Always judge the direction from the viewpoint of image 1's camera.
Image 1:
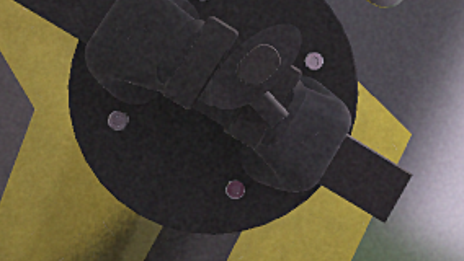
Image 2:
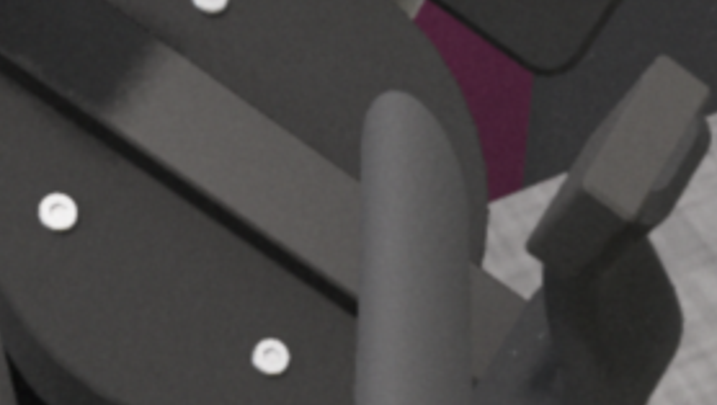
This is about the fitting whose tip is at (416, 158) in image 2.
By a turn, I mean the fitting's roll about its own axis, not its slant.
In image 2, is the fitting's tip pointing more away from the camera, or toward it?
Away
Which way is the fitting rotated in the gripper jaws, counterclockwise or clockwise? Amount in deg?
15° clockwise
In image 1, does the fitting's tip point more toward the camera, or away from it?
Toward
